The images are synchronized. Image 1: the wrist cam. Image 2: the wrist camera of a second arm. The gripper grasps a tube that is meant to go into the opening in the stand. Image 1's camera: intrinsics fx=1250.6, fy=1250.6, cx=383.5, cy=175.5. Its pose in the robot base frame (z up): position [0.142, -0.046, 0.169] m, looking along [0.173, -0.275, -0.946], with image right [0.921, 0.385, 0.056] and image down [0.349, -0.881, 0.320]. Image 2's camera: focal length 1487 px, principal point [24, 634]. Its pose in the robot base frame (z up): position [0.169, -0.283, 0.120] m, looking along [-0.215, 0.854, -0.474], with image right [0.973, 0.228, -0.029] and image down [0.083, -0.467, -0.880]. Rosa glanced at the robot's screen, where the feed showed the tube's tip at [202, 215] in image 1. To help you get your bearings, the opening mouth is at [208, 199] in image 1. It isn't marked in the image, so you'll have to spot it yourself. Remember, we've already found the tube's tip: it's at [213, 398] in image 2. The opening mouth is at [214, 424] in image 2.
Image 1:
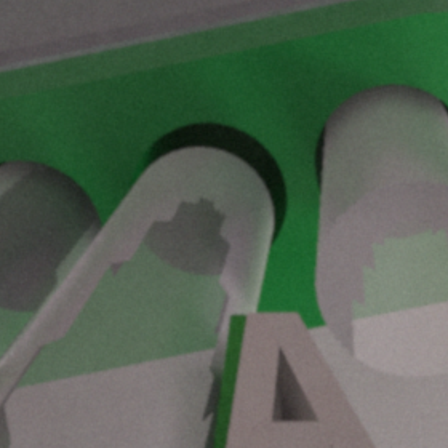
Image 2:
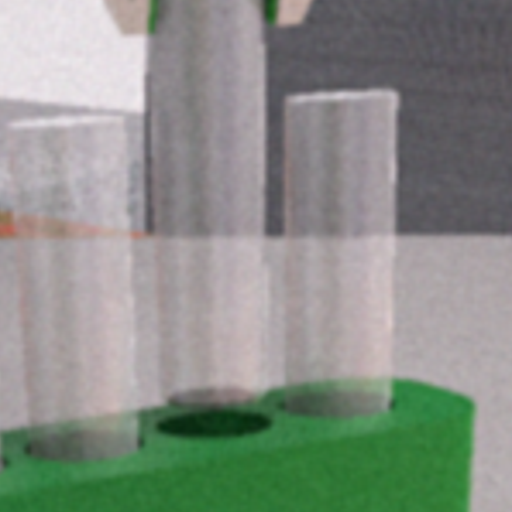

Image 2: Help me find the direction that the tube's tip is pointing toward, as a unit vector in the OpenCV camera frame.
[0.07, 0.92, 0.37]
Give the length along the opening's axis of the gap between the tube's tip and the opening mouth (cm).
0.38
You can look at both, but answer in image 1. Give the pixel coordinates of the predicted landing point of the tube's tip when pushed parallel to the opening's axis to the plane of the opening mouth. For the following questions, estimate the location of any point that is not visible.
[206, 206]
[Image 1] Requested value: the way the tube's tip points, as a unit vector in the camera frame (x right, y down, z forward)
[-0.03, -0.21, 0.98]
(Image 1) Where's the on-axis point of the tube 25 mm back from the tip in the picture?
[168, 291]
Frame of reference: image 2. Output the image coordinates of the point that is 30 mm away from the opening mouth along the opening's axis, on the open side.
[209, 199]
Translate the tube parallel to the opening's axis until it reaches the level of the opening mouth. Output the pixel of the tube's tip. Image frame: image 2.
[213, 425]
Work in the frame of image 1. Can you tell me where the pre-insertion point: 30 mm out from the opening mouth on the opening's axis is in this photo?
[169, 287]
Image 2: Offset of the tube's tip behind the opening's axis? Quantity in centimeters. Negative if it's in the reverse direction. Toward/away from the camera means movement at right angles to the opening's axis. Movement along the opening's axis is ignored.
-0.08
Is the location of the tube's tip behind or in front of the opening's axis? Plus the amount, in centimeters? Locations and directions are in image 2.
0.08 cm in front
